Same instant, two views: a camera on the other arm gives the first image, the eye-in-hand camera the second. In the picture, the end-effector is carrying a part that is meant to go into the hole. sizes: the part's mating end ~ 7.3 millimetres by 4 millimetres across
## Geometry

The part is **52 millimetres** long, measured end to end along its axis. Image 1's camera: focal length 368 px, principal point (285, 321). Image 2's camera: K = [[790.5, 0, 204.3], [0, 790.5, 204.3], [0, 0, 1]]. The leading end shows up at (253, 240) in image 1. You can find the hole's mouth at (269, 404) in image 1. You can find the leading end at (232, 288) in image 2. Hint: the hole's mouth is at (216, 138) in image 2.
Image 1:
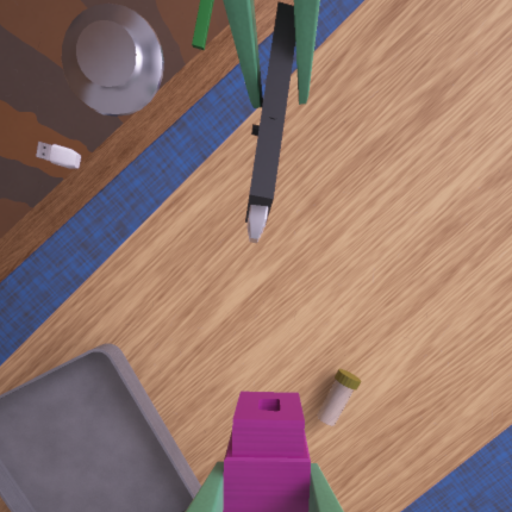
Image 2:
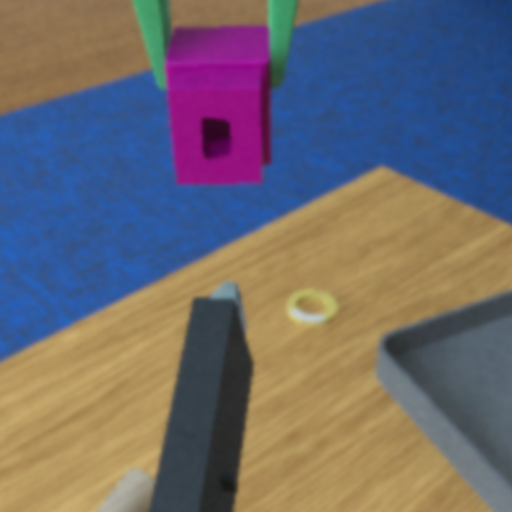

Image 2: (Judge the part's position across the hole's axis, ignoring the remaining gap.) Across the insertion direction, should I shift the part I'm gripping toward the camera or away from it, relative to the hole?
I should shift it toward the camera.
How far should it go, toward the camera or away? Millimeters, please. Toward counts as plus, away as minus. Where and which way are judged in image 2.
+0.8 mm
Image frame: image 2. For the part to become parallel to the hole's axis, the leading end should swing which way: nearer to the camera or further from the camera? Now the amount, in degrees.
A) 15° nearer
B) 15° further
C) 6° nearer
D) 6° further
B
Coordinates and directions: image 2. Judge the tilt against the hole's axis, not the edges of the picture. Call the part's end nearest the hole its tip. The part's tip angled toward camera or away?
toward
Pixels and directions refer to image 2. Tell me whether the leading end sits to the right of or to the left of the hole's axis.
right
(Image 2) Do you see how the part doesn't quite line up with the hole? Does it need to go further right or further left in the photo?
It needs to go further left.
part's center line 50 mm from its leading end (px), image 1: (282, 41)
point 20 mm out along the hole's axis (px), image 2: (207, 205)
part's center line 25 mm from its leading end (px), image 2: (201, 472)
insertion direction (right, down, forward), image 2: [0.08, -0.57, 0.82]
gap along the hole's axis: 37.2 mm
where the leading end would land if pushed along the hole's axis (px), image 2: (243, 145)
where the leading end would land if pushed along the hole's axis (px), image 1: (249, 401)
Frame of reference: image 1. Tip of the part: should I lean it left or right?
Right.
